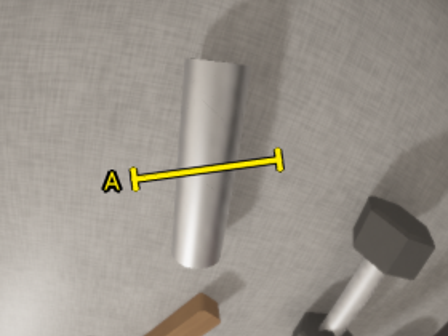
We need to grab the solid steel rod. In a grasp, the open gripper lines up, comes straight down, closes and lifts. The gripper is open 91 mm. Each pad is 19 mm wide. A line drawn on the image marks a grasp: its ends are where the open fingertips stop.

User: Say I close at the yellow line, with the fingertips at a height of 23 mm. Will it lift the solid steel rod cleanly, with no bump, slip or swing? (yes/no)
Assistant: no
